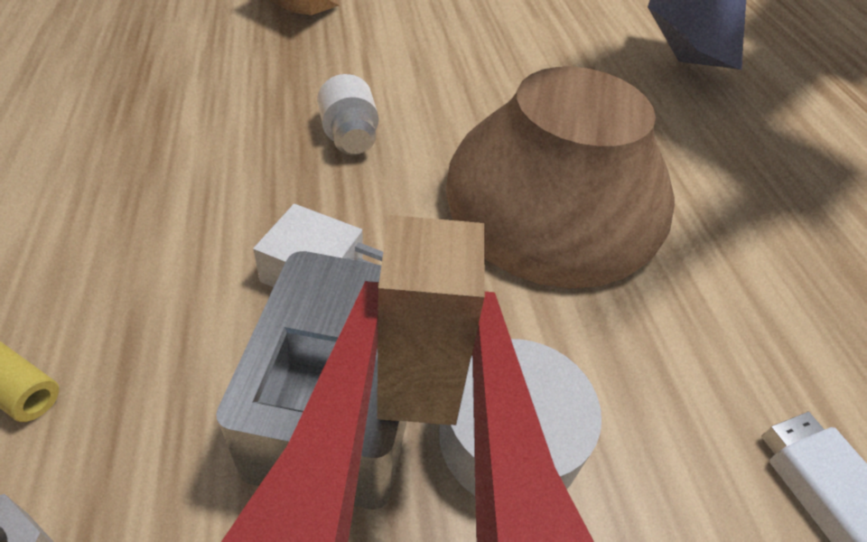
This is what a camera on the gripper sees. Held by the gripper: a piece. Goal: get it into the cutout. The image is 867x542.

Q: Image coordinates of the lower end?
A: (419, 387)
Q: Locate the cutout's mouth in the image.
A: (313, 371)
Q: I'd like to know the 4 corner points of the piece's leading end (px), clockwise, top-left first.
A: (385, 352), (458, 358), (456, 425), (376, 419)
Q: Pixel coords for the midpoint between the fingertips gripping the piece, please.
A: (428, 299)
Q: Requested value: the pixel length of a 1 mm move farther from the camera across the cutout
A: 3.4
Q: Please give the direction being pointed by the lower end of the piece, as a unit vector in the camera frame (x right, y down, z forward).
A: [-0.08, 0.66, 0.75]
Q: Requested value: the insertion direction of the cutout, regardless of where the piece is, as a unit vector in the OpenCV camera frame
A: [-0.08, 0.66, 0.75]
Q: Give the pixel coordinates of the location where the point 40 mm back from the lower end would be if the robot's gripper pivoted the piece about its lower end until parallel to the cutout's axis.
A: (432, 284)
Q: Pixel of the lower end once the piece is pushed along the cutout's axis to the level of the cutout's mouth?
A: (418, 390)
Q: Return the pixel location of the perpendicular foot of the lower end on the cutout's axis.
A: (312, 368)
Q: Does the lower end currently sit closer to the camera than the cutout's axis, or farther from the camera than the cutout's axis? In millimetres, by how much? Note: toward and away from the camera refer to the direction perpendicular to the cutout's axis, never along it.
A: closer, 6 mm
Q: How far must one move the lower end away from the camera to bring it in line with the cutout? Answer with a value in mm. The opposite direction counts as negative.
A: 6
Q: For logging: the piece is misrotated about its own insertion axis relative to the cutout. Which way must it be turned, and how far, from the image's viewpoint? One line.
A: clockwise 7.1 degrees
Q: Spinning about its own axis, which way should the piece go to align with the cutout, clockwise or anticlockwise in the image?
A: It should go clockwise.
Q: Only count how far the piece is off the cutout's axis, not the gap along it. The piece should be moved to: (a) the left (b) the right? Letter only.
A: a
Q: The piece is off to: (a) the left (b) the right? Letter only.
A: b
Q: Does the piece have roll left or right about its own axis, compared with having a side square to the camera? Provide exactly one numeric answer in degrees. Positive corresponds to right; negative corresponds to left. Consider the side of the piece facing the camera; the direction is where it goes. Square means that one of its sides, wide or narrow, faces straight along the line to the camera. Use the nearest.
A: 1.9
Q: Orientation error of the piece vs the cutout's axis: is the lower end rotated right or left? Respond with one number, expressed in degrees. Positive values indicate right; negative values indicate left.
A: 0.4
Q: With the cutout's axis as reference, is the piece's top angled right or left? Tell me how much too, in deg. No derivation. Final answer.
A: left, 0.4°
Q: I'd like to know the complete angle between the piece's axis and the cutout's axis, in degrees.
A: 0.4°
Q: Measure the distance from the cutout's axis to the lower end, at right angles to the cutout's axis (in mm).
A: 27 mm
